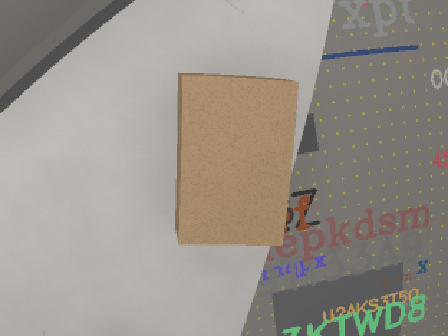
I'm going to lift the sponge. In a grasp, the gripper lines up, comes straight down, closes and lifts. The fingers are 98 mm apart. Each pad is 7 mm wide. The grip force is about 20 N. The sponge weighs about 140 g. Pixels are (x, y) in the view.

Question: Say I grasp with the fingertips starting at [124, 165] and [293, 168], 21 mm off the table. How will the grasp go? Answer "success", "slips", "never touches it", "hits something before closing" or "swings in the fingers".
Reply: slips
